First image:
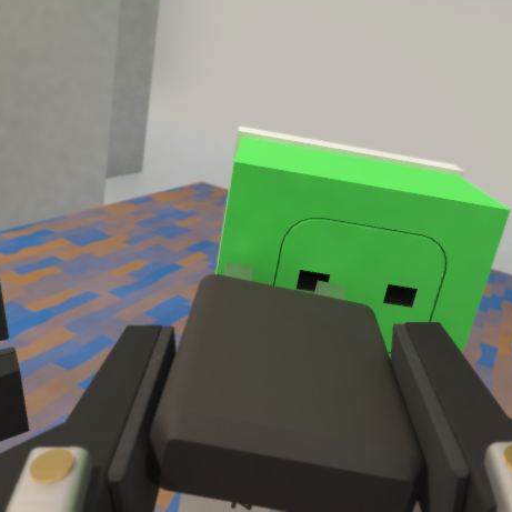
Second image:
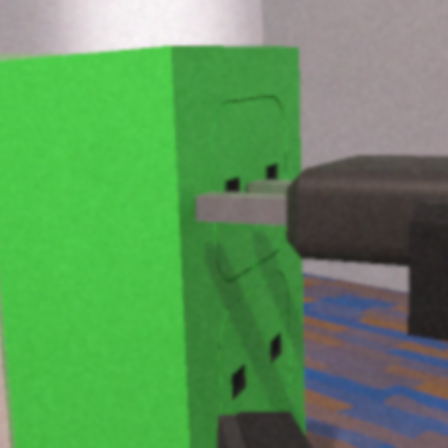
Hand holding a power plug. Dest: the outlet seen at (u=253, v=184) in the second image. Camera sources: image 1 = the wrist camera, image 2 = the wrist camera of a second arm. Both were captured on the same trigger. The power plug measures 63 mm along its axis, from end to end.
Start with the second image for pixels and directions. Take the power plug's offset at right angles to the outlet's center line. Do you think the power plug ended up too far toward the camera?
Yes
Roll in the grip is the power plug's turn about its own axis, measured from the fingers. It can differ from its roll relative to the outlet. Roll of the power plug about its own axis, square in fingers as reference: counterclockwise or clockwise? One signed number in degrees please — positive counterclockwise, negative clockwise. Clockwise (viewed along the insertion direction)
-13.1
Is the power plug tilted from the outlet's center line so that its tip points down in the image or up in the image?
up
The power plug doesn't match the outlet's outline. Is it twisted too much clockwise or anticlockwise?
clockwise
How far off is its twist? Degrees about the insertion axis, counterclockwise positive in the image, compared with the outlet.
-2.3
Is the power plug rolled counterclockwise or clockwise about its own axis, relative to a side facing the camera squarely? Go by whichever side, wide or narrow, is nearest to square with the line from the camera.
counterclockwise
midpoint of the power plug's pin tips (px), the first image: (283, 280)
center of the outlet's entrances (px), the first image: (356, 288)
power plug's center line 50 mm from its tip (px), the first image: (285, 420)
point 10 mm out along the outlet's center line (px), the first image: (363, 307)
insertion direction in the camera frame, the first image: [-0.01, -0.32, 0.95]
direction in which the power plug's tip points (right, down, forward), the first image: [0.01, -0.34, 0.94]
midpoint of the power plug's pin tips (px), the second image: (227, 198)
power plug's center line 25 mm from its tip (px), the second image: (375, 204)
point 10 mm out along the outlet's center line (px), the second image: (304, 184)
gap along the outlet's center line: 1.9 mm
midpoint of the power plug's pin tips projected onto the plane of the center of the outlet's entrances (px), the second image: (217, 198)
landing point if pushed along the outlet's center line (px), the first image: (283, 277)
